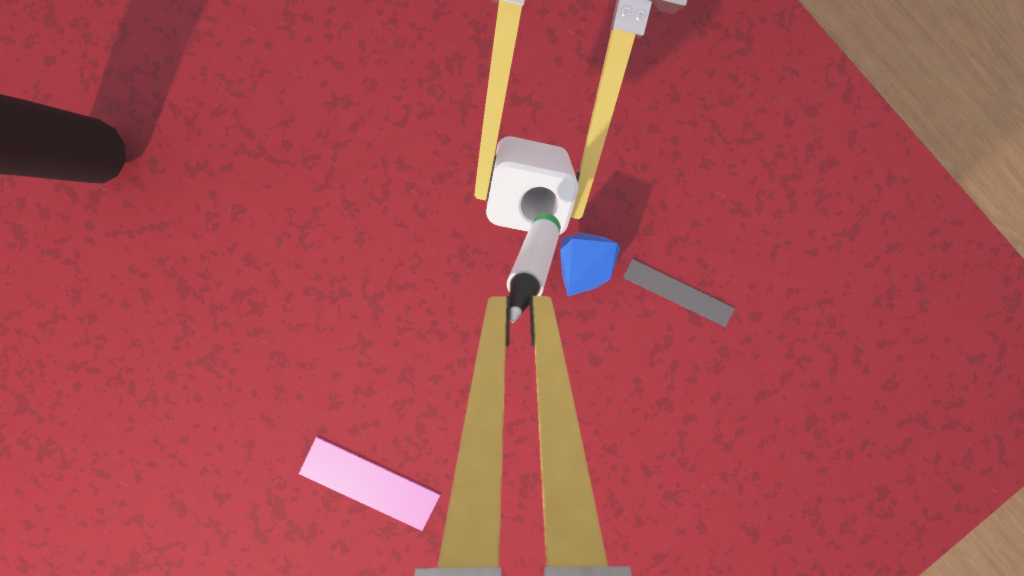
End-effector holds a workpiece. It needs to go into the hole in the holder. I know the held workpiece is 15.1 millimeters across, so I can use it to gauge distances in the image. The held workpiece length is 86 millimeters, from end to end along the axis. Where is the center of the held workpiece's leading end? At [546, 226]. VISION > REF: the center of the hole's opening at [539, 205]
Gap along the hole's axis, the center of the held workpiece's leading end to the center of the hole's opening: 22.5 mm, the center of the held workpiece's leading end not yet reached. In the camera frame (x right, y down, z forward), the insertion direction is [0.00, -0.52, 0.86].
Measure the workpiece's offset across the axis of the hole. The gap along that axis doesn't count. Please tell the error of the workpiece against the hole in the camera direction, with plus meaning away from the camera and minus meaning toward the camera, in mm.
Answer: +2.6 mm
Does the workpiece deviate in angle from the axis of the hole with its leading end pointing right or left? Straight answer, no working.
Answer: Right
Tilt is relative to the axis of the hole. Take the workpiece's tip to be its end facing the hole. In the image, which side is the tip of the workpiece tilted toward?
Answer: Right
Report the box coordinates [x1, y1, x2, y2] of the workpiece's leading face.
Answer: [534, 214, 559, 237]
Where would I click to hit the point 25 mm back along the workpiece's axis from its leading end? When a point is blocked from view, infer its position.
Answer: [538, 247]
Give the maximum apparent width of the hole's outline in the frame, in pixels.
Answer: 38
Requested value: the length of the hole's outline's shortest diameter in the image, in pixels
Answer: 35
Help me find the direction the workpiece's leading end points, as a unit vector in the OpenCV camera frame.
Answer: [0.20, -0.51, 0.84]
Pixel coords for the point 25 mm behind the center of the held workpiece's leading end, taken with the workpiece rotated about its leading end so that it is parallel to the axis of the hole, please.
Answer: [549, 247]
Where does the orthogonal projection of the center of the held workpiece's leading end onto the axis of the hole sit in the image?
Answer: [541, 222]
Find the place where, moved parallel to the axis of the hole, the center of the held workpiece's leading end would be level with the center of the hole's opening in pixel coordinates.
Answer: [544, 209]
